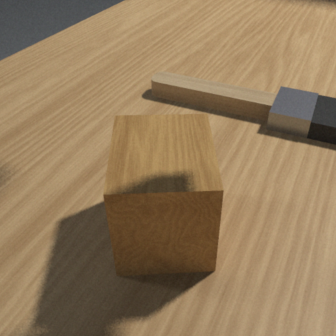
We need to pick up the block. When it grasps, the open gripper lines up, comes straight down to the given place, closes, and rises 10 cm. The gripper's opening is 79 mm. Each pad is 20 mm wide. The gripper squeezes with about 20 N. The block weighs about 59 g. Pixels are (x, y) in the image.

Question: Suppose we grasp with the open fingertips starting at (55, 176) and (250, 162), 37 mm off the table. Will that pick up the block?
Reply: Yes
